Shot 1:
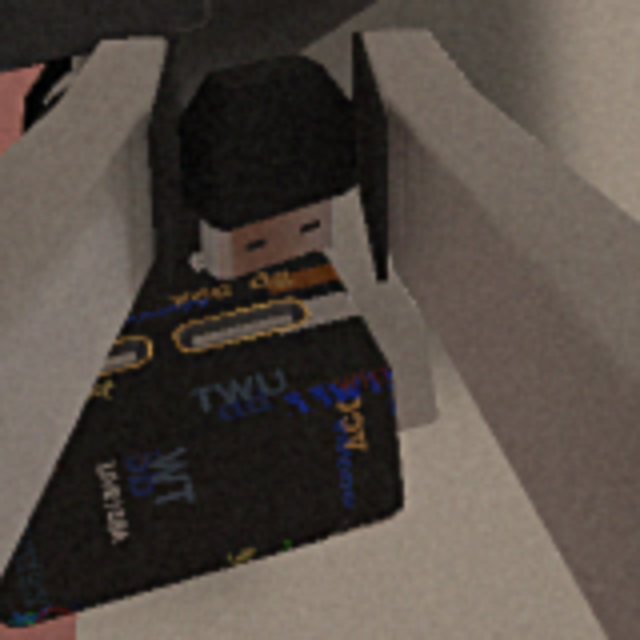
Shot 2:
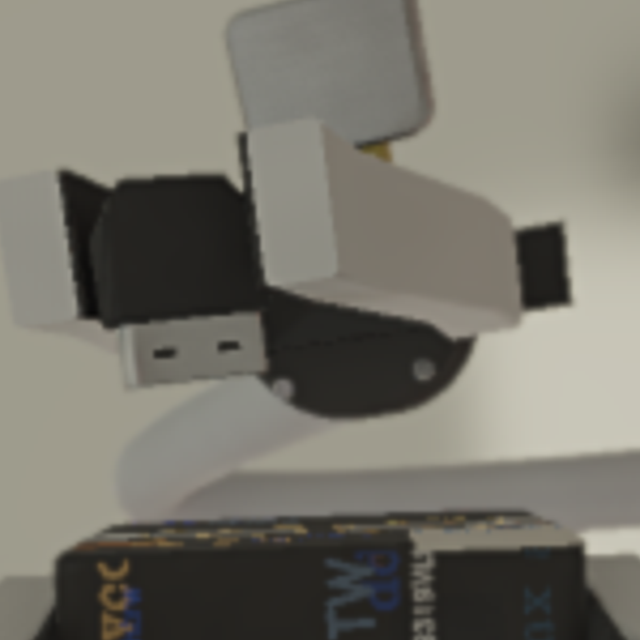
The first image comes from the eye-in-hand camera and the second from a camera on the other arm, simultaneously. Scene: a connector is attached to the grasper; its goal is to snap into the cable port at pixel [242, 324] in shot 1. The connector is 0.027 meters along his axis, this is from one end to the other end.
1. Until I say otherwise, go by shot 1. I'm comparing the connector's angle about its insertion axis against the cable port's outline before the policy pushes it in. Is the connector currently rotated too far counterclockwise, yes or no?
Yes.
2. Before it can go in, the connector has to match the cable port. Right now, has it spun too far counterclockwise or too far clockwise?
counterclockwise
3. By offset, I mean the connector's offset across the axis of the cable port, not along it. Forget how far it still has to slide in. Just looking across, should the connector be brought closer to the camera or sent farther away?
farther away
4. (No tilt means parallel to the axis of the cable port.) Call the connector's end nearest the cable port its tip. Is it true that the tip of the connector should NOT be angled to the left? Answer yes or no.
yes
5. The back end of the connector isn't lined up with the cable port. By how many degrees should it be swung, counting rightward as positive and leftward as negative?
-5°
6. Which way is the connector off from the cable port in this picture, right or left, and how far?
Right, 5.7 mm
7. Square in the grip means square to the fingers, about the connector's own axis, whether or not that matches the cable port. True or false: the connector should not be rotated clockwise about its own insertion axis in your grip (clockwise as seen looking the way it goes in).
False
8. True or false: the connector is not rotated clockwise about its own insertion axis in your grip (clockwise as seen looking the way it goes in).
True
